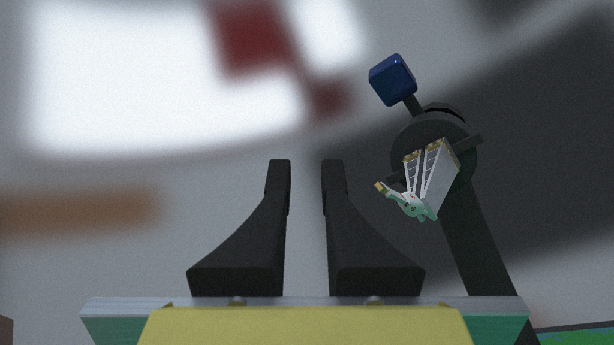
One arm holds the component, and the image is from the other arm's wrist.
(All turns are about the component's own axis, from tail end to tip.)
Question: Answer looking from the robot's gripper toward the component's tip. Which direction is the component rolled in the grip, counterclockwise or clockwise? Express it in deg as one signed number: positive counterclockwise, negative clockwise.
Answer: -19

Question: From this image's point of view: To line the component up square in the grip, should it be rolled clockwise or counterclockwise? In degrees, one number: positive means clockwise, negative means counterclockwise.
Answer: 19

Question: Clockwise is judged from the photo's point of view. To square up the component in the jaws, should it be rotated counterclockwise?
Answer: no
